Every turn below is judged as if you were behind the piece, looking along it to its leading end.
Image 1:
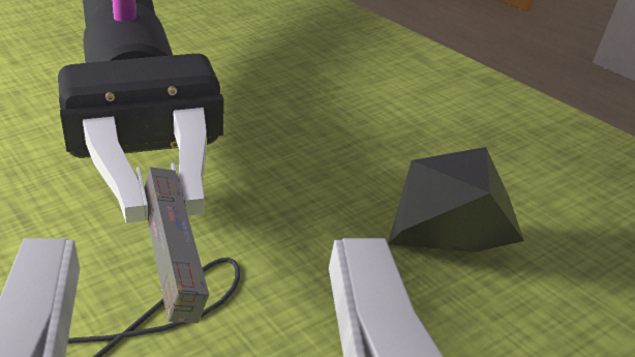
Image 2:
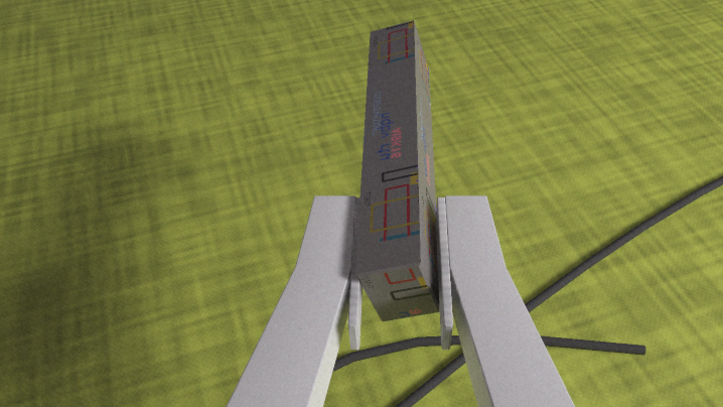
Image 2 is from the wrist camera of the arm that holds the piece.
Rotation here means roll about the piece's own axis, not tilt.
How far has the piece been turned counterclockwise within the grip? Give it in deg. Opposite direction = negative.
16

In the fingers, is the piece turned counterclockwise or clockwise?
Counterclockwise

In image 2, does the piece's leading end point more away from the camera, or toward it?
Away
